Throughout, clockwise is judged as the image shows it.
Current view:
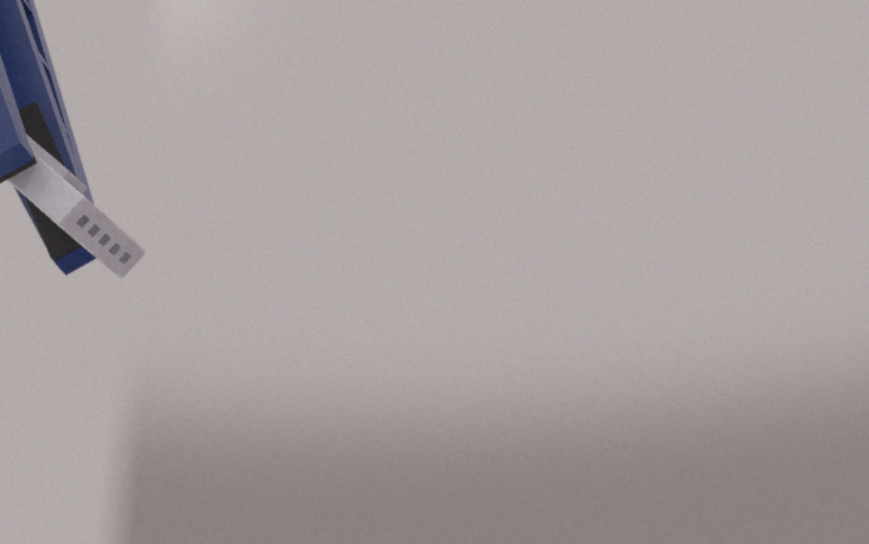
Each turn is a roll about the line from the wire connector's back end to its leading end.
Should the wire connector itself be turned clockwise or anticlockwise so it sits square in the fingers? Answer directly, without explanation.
clockwise
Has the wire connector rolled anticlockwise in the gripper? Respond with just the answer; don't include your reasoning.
yes
